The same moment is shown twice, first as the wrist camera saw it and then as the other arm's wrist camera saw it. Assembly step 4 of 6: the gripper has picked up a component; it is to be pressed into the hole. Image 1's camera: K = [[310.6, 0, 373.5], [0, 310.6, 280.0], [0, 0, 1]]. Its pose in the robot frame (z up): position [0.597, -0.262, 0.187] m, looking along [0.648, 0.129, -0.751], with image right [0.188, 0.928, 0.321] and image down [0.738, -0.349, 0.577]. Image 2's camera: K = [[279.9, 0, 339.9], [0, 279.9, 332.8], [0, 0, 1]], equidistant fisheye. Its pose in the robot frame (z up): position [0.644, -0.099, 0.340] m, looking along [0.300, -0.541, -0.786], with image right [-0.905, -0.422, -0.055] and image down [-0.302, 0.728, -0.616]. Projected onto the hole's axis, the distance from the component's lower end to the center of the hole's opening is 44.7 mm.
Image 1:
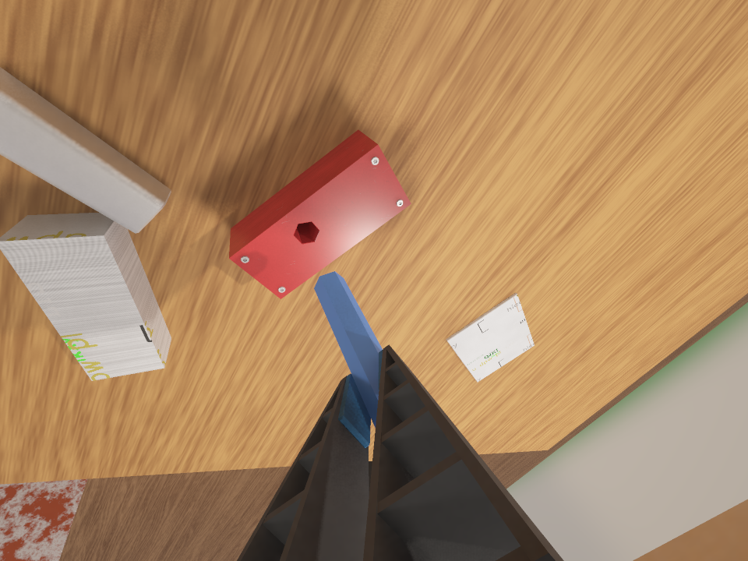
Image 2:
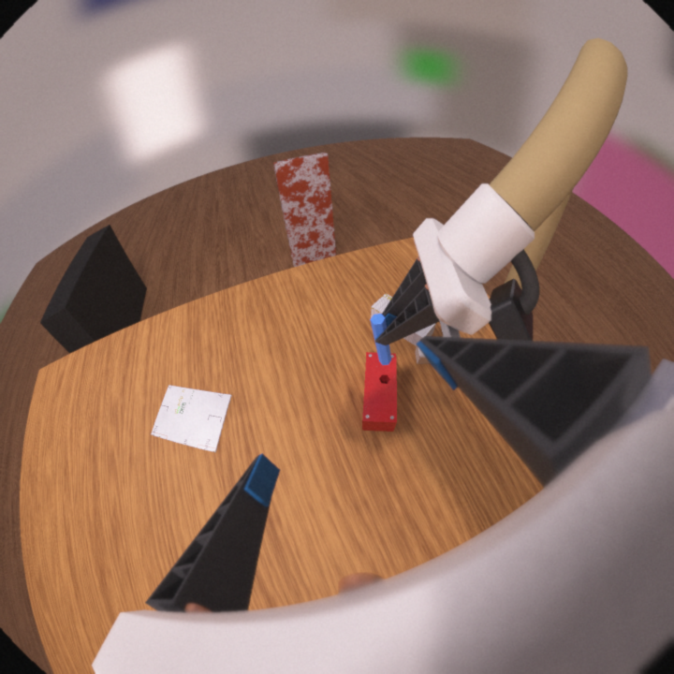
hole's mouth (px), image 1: (306, 233)
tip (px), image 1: (328, 282)
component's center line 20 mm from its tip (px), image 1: (345, 316)
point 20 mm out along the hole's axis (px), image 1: (313, 251)
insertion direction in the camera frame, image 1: [-0.32, -0.58, 0.75]
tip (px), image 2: (385, 360)
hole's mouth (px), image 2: (384, 379)
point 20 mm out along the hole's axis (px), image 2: (386, 371)
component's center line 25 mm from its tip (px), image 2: (383, 347)
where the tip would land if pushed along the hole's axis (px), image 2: (382, 379)
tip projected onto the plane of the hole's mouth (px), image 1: (311, 235)

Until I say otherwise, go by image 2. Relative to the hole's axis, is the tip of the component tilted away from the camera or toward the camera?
away

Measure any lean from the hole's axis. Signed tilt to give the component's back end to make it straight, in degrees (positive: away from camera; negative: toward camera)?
+2°

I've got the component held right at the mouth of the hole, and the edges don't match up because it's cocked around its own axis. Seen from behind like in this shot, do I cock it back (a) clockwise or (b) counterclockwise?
a

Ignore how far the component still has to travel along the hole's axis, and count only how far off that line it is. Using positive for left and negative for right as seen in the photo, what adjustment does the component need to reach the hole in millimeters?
-2.4 mm

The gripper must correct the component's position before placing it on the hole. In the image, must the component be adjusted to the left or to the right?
To the right

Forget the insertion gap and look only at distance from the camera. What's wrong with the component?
Too close to the camera.

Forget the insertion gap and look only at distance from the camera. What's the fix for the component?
Move it away from the camera.
